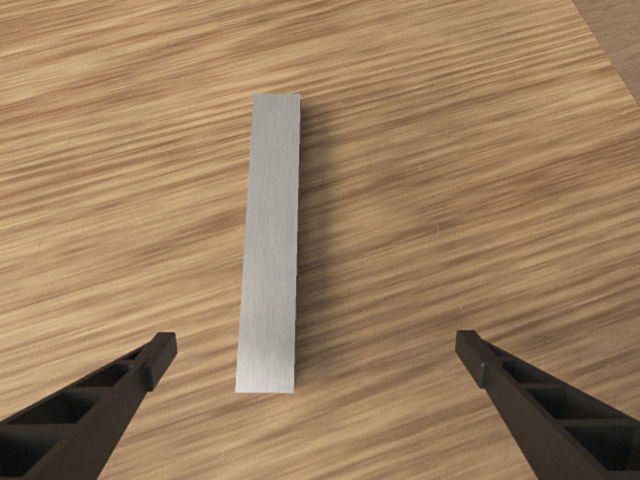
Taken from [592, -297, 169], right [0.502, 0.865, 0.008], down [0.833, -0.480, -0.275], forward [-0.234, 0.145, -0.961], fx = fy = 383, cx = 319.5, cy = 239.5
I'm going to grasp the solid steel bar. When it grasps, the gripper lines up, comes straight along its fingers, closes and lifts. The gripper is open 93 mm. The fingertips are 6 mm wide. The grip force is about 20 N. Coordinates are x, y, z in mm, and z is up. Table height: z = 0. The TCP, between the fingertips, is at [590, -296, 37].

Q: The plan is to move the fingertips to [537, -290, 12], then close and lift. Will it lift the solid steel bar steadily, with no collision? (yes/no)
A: yes

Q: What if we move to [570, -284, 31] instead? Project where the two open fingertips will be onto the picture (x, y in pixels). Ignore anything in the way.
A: [189, 278] and [445, 277]

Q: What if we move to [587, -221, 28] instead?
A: [359, 236] and [598, 235]
